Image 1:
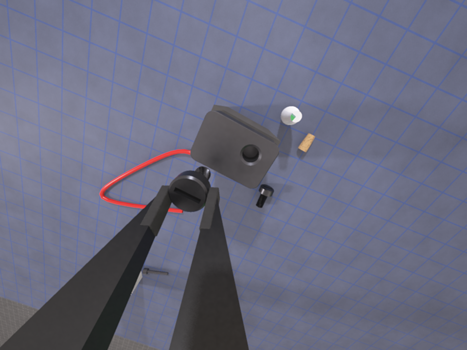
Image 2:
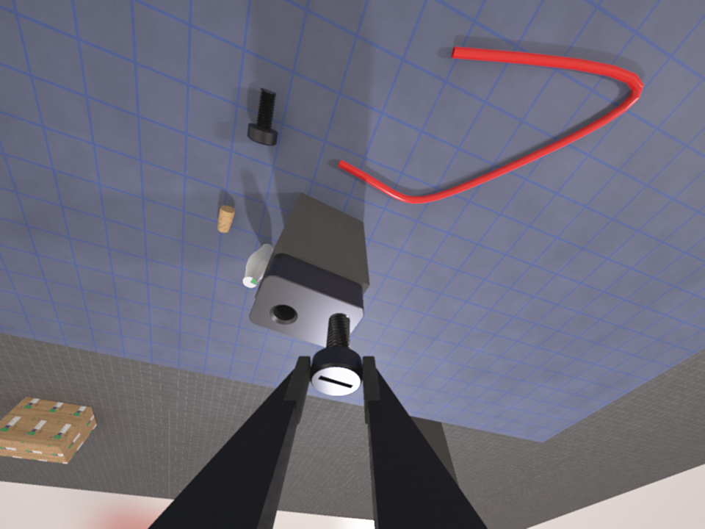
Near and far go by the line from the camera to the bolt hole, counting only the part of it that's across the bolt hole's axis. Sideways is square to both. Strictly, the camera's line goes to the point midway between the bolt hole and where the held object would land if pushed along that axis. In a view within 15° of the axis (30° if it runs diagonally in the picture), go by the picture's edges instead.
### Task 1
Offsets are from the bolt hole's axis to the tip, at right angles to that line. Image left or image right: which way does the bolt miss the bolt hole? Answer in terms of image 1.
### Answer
Image left

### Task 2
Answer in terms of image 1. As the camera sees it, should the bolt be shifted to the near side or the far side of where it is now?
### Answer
the near side

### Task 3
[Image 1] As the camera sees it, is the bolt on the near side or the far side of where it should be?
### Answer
the far side

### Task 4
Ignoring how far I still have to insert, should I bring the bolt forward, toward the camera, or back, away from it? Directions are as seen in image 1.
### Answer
I should bring it forward.
